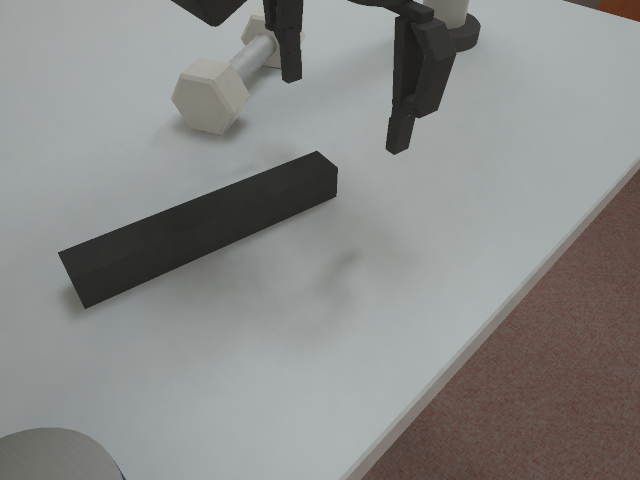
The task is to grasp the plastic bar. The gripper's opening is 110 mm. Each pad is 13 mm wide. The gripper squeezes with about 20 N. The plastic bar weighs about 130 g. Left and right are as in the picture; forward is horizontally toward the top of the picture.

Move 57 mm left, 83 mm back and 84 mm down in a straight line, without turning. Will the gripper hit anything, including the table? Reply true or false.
true
